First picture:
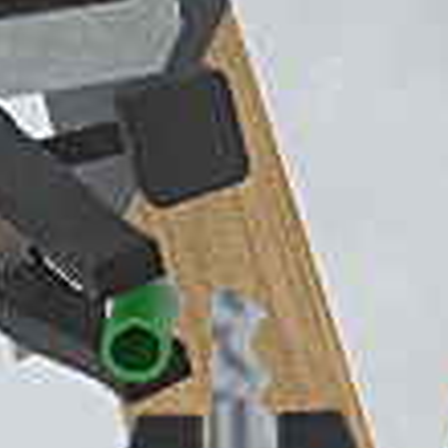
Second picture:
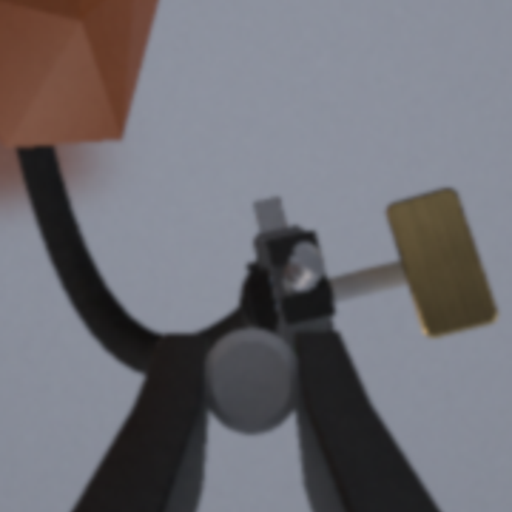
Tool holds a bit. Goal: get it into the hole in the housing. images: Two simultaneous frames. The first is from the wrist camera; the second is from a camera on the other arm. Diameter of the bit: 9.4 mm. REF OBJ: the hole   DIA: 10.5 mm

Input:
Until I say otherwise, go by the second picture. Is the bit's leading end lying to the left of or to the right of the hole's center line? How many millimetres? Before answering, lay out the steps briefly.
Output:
Leading end at (310,259), hole at (251,372)
Gap along the axis ≈ 23.2 mm
Pushed straight in, it lands at (318,249)
Its miss has a component of 69.4 px to the right
Scale that way ≈ 4.87 px/mm
Offset = 69.4 / 4.87 = 14.3 mm
=> right, 14.3 mm
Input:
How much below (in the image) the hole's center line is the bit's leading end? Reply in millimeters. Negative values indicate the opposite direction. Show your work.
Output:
Leading end at (310,259), hole at (251,372)
Gap along the axis ≈ 23.2 mm
Pushed straight in, it lands at (318,249)
Its miss has a component of 122.5 px toward the top of the picture
Scale that way ≈ 5.02 px/mm
Offset = 122.5 / 5.02 = 24.4 mm
=> -24.4
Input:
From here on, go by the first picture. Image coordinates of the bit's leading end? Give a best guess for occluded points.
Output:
(237,305)
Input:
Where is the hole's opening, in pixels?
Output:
(135,350)
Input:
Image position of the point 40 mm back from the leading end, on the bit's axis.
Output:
(240,417)
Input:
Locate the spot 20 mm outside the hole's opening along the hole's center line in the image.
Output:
(128,398)
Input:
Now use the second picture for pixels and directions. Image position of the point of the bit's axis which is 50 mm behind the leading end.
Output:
(300,276)
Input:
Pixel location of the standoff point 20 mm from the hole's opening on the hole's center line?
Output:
(251,367)
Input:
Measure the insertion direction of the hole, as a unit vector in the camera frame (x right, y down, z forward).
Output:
[-0.01, -0.27, -0.96]
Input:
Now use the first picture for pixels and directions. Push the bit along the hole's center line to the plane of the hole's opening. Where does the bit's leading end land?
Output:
(234,258)
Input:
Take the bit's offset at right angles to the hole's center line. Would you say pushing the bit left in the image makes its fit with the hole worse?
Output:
No
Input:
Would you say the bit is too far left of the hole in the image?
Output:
No
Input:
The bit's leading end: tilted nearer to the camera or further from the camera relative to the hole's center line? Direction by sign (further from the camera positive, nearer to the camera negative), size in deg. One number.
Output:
+1
